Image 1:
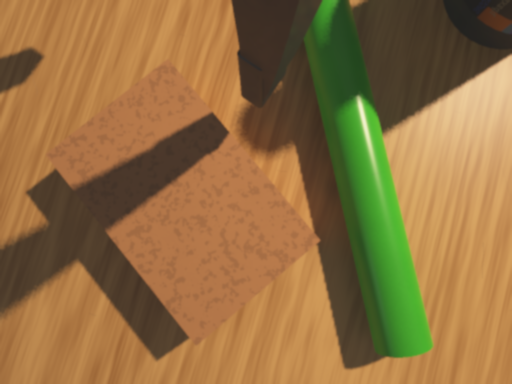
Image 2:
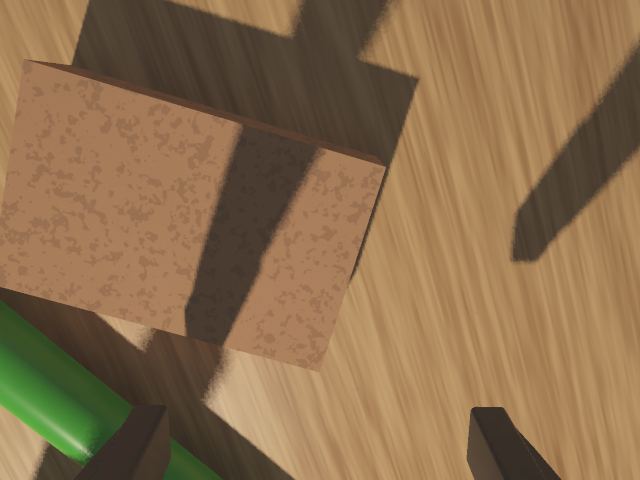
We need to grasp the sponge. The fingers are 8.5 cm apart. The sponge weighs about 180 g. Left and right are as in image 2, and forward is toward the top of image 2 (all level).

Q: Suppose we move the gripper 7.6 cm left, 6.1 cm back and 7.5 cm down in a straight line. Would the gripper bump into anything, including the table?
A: Yes.
